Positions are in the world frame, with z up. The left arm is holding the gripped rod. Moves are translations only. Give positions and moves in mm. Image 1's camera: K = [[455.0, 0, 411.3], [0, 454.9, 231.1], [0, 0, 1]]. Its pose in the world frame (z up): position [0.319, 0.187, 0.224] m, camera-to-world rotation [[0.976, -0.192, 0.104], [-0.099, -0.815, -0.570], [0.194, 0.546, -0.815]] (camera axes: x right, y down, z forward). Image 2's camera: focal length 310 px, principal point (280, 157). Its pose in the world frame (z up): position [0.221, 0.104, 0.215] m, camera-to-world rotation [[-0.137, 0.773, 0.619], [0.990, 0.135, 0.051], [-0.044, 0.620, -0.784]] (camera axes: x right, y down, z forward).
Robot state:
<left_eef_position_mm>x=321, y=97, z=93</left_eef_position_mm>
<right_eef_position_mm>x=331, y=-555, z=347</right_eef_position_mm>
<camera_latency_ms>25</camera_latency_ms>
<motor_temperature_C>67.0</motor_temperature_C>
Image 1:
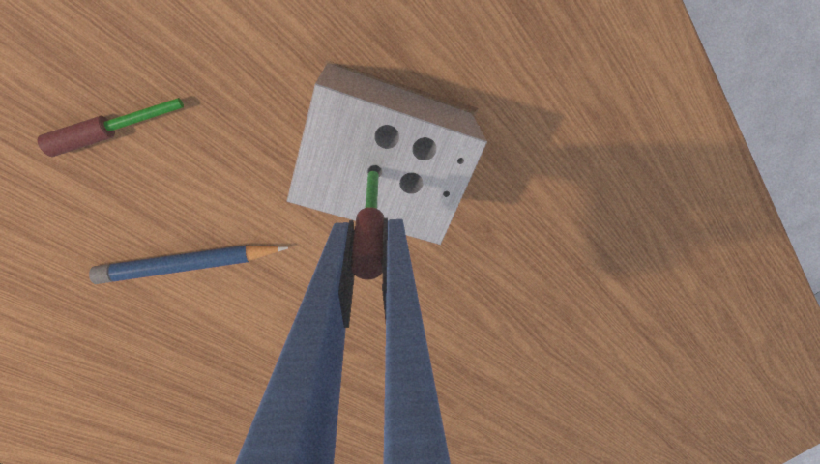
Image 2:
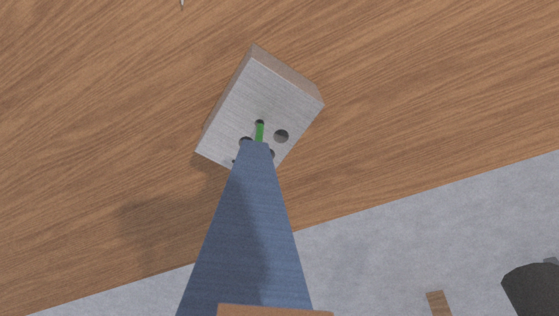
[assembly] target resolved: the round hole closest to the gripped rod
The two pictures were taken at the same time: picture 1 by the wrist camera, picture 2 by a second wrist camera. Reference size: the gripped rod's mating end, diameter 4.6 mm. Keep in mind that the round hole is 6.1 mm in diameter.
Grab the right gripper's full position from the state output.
x=331, y=-555, z=347
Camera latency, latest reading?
25 ms
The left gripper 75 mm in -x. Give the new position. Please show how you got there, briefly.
Now at x=321, y=97, z=93
Move by x=-75, y=0, z=0
x: 321 - 75 = 246
y: 97 + 0 = 97
z: 93 + 0 = 93
Final answer: x=246, y=97, z=93
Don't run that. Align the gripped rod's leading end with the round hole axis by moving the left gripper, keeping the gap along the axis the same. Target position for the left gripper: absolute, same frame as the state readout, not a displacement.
x=322, y=96, z=93
